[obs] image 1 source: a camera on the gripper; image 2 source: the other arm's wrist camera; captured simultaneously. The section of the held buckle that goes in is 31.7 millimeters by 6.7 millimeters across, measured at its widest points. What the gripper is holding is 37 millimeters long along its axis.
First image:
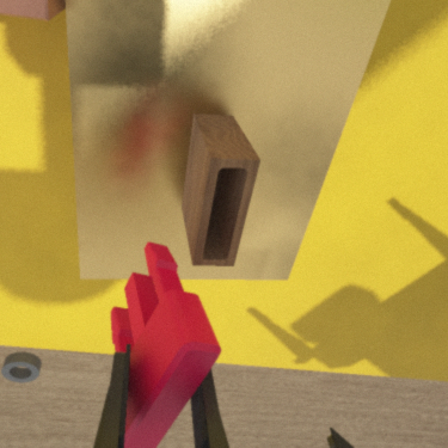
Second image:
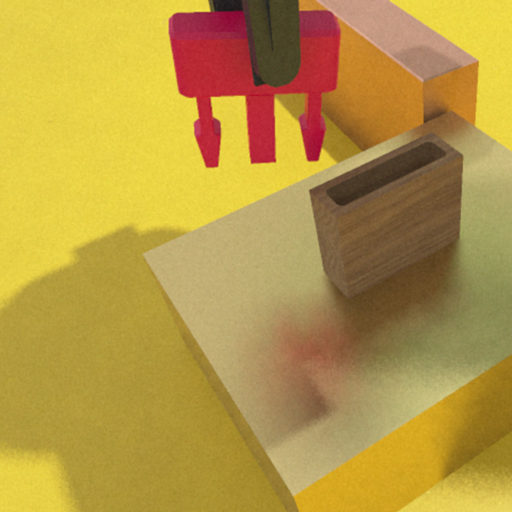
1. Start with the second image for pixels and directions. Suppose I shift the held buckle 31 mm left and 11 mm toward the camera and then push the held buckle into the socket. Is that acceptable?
No. That move goes the wrong way. Swing the held buckle's rear end 9° left and 6° away from the camera, pivoting on its leading end. Roll it 22° counterclockwise, as seen from its rear end. Shift the held buckle 31 mm right and 11 mm toward the camera. Then push it straight in.
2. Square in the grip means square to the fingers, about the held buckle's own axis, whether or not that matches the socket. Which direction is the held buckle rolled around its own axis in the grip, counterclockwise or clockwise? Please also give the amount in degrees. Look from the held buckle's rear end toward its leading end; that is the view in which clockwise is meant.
Clockwise, 22°
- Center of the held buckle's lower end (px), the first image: (138, 280)
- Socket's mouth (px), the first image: (223, 217)
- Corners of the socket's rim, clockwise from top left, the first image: (219, 167), (248, 168), (227, 260), (201, 259)
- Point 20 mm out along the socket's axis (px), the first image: (242, 272)
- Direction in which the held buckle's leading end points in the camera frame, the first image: [-0.22, -0.41, 0.88]
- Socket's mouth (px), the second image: (387, 172)
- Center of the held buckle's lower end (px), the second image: (262, 155)
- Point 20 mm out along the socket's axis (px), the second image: (382, 101)
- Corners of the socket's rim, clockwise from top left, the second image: (323, 190), (430, 140), (448, 154), (340, 207)
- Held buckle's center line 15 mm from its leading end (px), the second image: (259, 107)
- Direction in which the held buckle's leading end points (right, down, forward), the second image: [-0.10, 0.60, 0.79]
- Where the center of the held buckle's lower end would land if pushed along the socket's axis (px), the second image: (264, 163)
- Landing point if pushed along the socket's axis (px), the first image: (138, 274)
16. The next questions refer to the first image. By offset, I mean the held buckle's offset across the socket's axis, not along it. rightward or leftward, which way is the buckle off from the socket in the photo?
leftward
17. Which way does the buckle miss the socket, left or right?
left
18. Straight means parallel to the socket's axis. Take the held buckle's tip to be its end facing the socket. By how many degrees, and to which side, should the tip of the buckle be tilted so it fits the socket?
10° to the right
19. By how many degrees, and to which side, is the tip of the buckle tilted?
10° to the left
